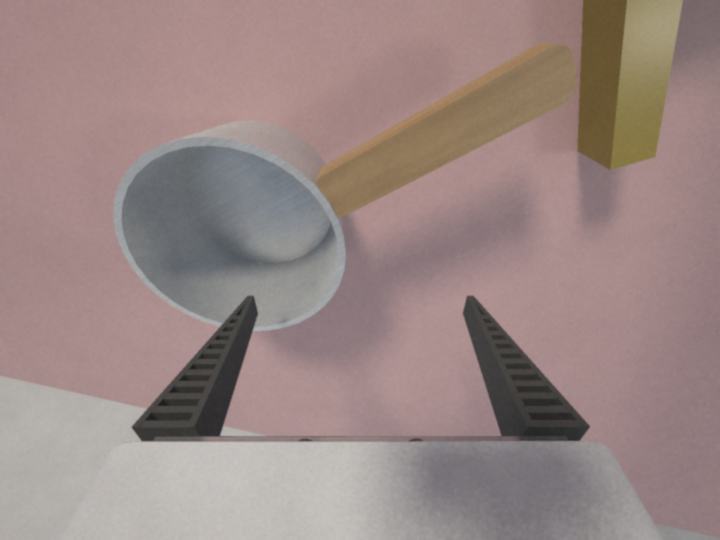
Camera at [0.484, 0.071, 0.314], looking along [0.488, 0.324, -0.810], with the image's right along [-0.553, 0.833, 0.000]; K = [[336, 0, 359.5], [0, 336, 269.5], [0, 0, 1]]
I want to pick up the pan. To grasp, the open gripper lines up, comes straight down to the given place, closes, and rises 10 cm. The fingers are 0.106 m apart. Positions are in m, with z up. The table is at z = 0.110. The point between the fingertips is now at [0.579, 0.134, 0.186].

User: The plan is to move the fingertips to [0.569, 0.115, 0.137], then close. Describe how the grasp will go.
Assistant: It's held firmly, and lifts cleanly.
